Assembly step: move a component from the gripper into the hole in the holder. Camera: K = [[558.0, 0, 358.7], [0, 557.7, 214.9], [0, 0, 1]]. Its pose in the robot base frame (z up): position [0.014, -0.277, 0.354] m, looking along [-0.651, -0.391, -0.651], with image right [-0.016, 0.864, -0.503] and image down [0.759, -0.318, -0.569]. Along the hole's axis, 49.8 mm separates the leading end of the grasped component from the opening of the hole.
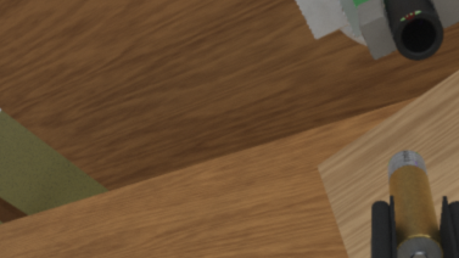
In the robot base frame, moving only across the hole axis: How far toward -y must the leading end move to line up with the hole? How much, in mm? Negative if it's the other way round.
-16.9

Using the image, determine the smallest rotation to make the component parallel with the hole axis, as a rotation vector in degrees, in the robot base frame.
[-1, 7, 0]

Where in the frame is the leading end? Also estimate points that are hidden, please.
(406, 167)

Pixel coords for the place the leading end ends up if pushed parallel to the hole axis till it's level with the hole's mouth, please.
(391, 93)

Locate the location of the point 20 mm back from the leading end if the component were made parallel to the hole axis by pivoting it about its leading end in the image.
(415, 208)

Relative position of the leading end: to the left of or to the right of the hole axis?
Left

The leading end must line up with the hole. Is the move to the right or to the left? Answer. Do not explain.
Right

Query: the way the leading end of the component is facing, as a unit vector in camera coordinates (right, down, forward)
[0.01, -0.50, 0.87]

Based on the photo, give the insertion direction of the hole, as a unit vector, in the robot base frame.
[-0.97, -0.16, -0.17]

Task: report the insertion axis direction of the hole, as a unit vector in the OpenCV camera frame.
[-0.04, -0.59, 0.81]

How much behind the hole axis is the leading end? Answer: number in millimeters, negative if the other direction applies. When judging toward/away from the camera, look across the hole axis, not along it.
16.1

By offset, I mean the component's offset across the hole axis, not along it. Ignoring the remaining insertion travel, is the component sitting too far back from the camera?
Yes.

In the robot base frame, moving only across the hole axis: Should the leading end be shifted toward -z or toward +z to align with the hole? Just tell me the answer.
+z

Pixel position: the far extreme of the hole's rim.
(423, 52)

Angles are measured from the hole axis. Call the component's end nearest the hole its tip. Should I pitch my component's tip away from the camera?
No.

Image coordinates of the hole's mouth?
(419, 36)

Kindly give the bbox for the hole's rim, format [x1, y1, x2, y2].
[402, 19, 436, 53]

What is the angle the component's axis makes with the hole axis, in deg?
7
